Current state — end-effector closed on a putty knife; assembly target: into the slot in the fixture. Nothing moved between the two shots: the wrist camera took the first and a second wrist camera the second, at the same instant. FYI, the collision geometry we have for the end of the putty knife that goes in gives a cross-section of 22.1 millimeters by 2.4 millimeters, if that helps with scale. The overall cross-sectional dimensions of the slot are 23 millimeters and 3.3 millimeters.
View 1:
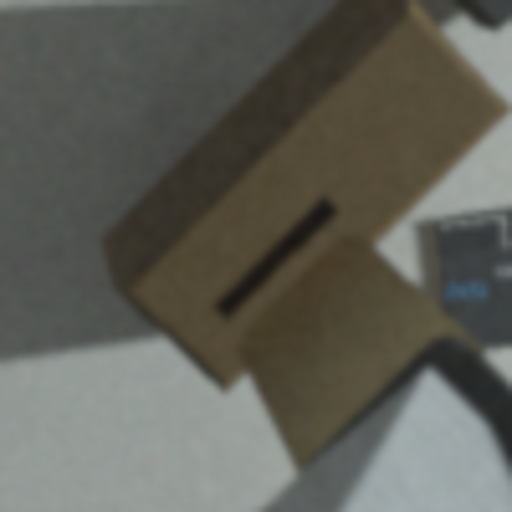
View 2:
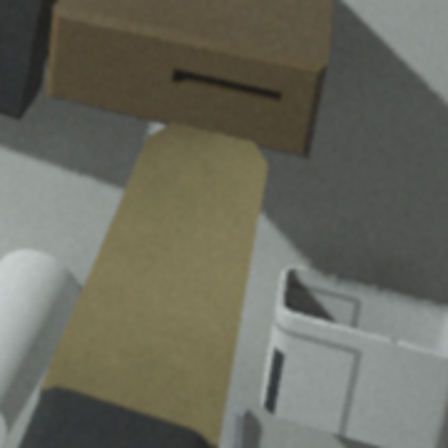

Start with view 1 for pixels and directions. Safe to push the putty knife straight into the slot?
Yes. It's lined up and straight, so push it straight in.
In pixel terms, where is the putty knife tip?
(294, 285)
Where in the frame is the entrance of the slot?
(275, 258)
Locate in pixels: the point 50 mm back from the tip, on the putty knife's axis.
(359, 373)
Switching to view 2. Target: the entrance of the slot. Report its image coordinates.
(226, 87)
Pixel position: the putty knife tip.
(212, 135)
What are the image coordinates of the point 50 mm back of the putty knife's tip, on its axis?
(161, 304)
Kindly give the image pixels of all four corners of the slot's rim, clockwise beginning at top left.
(173, 68), (282, 92), (279, 106), (171, 81)
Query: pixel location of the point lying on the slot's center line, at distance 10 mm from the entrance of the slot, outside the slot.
(219, 108)
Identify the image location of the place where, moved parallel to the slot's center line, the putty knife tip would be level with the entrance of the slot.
(226, 87)
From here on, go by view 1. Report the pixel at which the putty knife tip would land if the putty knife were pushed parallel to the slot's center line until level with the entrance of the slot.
(274, 258)
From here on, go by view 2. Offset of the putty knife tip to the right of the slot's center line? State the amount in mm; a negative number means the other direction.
0
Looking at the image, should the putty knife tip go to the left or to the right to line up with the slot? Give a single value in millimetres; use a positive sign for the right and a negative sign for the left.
0
